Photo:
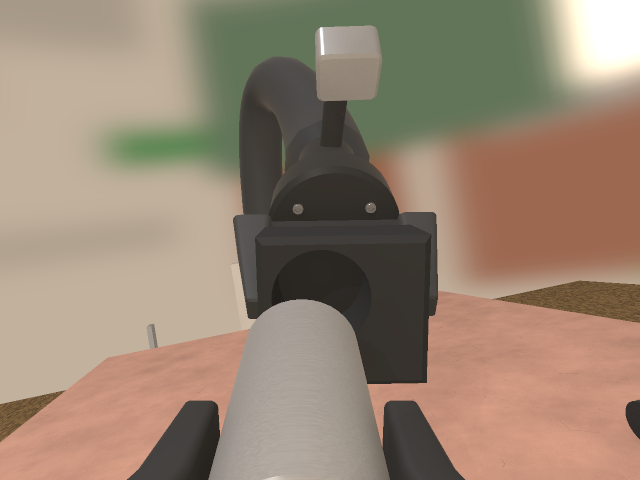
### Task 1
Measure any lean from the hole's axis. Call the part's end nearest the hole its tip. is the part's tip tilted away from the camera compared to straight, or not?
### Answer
no
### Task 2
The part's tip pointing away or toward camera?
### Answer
toward
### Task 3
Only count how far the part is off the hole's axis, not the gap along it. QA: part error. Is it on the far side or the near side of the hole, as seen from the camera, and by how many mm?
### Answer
Far side, 6.4 mm
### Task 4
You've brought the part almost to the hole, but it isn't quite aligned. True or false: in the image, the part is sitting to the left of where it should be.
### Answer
True
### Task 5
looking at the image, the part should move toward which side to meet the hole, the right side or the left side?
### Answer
the right side
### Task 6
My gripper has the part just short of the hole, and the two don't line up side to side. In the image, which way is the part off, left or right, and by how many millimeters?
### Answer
Left, 5.8 mm
